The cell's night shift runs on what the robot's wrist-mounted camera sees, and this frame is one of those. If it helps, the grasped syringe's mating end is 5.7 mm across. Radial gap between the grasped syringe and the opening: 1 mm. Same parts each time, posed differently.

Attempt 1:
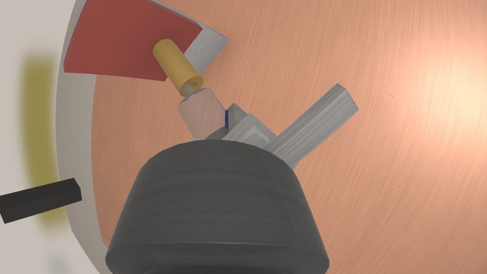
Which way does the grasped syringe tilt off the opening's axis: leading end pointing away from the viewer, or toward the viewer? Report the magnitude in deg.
4° toward
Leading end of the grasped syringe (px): [186, 86]

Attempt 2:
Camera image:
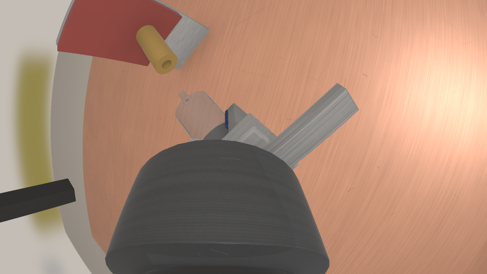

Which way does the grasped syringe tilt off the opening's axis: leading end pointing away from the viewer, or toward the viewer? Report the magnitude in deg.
3° away
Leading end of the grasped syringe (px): [181, 93]

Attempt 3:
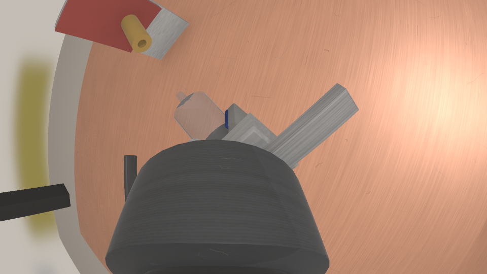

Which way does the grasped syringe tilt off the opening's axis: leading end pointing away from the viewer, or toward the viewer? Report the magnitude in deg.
2° toward
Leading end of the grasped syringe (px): [179, 94]

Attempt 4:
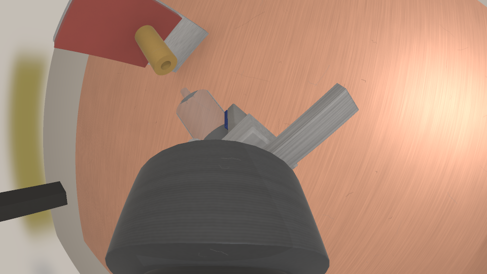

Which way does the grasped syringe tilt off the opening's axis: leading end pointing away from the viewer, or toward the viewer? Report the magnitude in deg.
0°
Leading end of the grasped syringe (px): [183, 90]

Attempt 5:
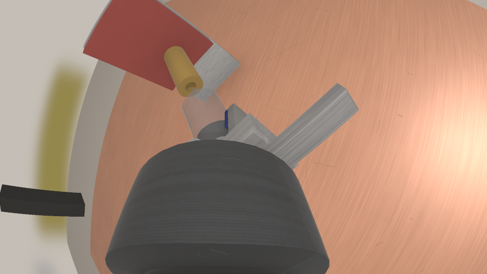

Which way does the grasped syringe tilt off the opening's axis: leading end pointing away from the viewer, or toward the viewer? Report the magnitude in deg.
1° toward
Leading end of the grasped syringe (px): [194, 90]

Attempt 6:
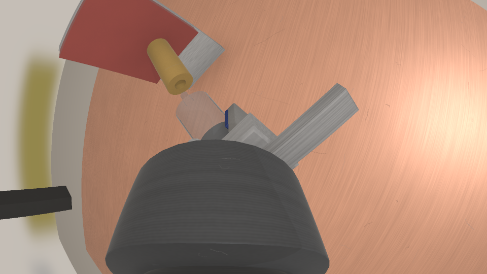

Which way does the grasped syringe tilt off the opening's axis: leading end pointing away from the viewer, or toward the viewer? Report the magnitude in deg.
2° away
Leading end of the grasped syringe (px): [183, 94]

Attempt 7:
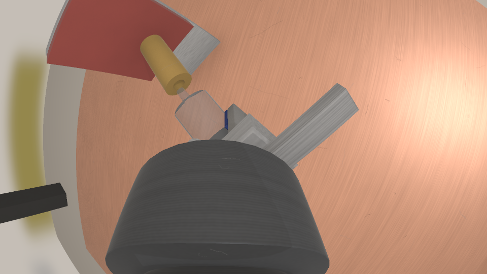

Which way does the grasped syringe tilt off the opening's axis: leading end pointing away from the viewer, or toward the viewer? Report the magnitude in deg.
7° toward
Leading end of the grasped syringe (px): [179, 90]

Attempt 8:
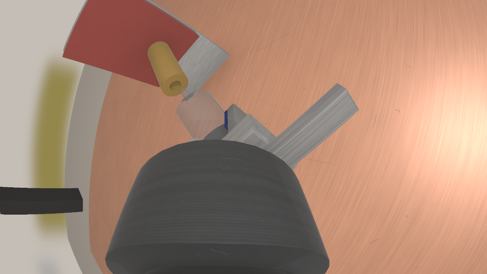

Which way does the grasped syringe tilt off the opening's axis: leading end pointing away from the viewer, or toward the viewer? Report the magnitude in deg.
9° toward
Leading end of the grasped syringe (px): [183, 90]
